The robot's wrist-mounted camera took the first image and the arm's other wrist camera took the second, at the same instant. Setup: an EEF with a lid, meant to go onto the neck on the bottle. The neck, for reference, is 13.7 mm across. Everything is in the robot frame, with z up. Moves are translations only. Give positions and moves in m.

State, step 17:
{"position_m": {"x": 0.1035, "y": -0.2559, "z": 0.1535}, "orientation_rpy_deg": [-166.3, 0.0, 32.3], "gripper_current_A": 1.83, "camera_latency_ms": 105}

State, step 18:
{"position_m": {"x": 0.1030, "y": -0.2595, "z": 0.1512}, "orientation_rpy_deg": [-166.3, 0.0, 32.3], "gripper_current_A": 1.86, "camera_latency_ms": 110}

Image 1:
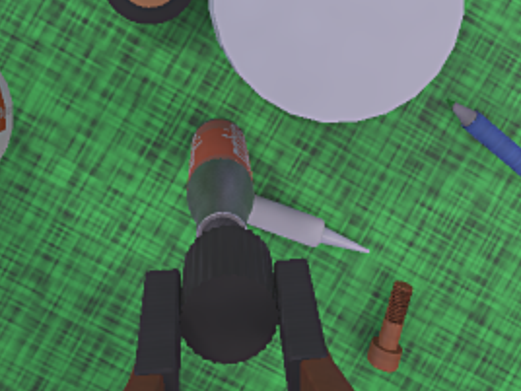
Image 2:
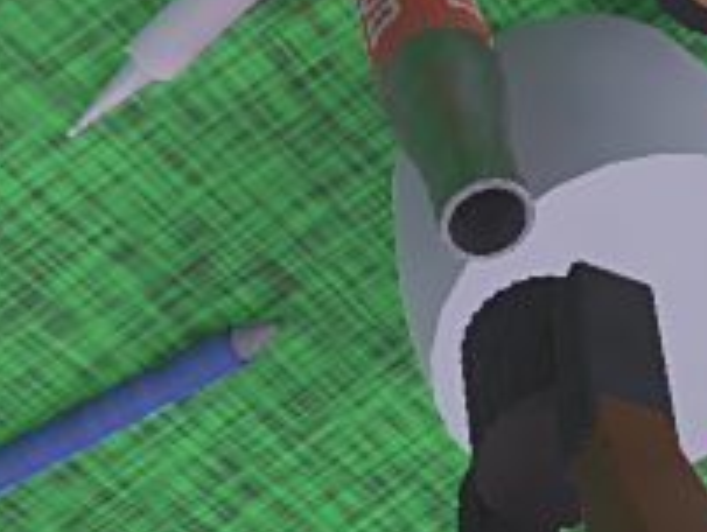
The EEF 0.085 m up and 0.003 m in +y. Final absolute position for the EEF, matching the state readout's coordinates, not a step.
{"x": 0.1030, "y": -0.2565, "z": 0.2362}

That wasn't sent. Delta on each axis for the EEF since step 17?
{"x": -0.0005, "y": -0.0036, "z": -0.0023}

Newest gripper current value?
1.86 A
